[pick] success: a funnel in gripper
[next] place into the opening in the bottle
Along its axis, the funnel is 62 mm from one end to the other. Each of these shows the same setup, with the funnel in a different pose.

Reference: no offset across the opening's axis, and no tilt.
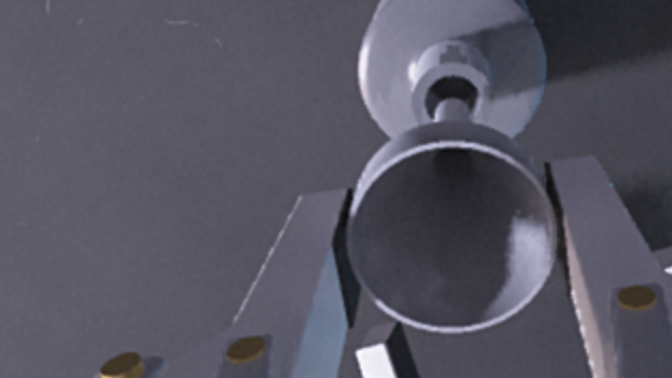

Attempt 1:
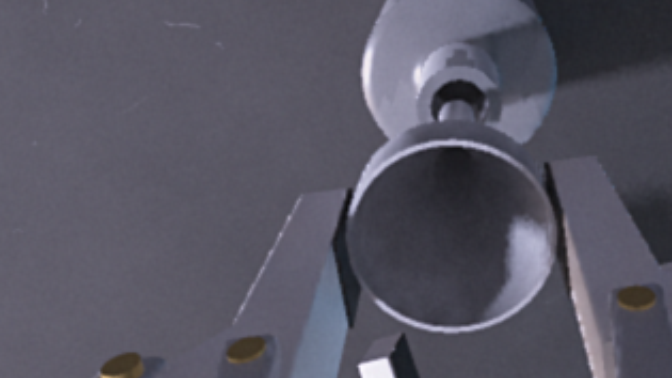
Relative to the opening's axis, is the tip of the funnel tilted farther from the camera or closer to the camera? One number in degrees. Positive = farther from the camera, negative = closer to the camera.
0.3

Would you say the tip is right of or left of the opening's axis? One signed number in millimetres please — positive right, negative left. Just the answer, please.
-0.5
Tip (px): (457, 116)
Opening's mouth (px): (459, 107)
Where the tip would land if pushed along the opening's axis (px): (457, 114)

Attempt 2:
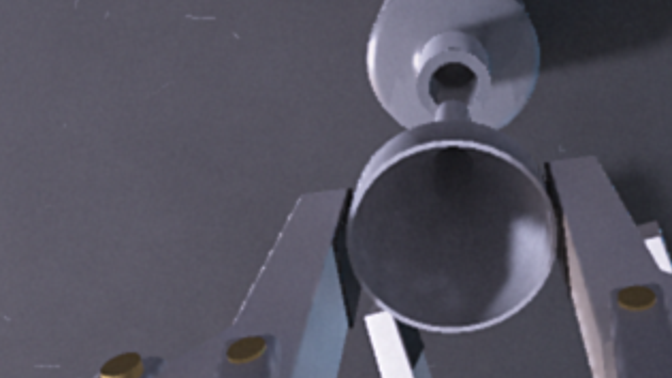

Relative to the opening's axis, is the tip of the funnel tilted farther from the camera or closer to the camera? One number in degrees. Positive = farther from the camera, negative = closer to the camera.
0.2

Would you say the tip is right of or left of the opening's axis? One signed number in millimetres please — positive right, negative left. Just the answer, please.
-0.1
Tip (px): (453, 115)
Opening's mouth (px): (453, 86)
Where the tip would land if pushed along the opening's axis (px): (453, 80)

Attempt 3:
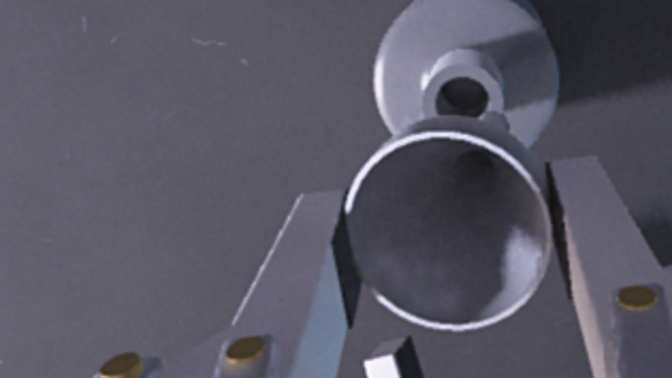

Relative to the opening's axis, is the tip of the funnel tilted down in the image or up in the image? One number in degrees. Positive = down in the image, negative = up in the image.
-1.3

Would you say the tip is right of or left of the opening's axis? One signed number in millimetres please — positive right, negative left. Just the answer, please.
7.8
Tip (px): (493, 127)
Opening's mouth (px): (462, 103)
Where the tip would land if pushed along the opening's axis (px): (493, 115)

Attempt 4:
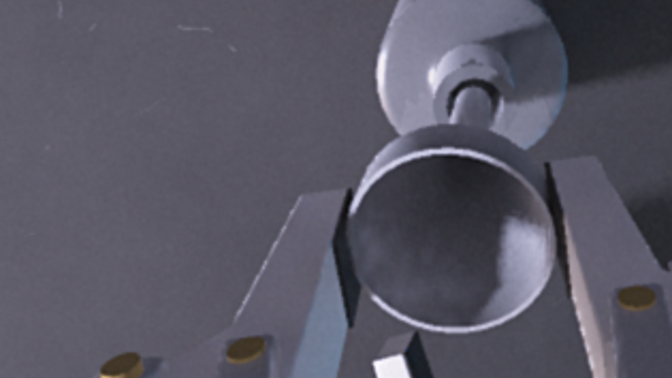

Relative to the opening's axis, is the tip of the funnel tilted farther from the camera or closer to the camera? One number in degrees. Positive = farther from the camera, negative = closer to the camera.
-4.3

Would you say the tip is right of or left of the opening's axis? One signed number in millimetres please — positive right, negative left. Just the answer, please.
-0.3
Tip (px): (473, 102)
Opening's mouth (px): (474, 105)
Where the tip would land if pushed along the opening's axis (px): (472, 95)

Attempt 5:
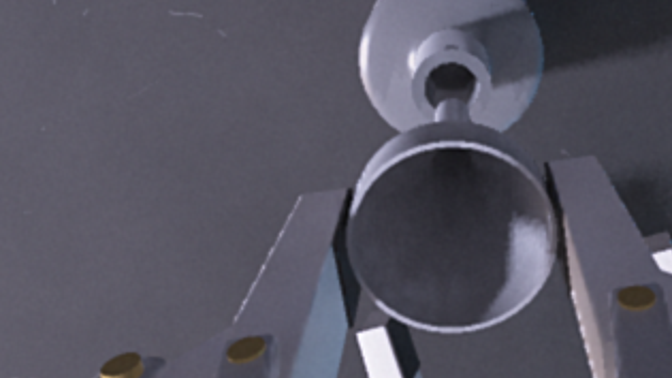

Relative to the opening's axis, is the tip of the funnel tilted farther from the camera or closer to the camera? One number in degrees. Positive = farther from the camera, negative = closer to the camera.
0.0

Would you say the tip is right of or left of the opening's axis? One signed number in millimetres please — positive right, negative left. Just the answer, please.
0.4
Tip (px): (452, 114)
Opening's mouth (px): (451, 88)
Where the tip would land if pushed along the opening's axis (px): (452, 95)

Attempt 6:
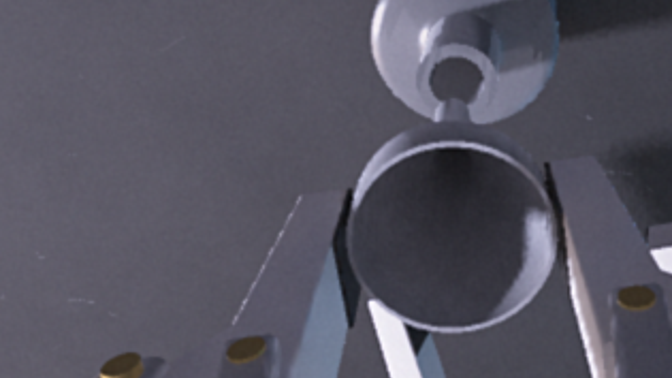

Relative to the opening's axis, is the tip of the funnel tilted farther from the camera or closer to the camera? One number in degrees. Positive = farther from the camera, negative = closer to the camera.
8.7

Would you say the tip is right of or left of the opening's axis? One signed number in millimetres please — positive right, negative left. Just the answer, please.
0.5
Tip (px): (452, 114)
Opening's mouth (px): (456, 81)
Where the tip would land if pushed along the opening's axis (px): (456, 92)

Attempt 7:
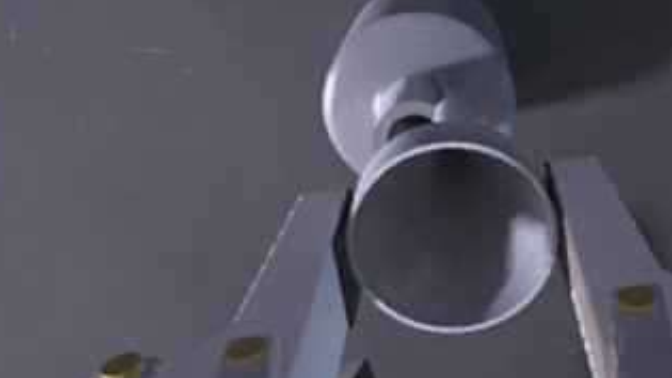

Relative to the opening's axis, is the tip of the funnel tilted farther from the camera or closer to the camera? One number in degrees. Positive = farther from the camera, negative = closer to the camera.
-0.5

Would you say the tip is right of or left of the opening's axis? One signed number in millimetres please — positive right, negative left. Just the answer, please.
8.6
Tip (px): (452, 113)
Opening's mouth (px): (415, 141)
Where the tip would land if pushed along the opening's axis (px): (452, 109)
